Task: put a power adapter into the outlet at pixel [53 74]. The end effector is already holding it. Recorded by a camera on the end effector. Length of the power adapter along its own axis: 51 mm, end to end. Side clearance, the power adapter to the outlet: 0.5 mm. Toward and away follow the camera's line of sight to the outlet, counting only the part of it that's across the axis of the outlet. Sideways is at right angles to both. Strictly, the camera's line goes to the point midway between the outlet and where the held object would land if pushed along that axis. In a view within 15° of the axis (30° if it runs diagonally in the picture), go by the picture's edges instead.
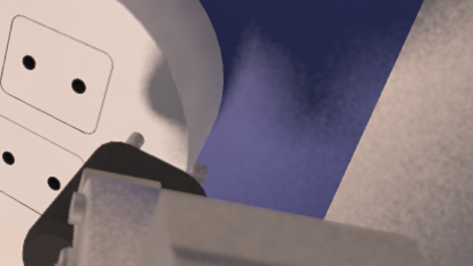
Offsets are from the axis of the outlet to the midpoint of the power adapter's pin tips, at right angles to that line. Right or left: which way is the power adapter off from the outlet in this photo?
It's off to the right.
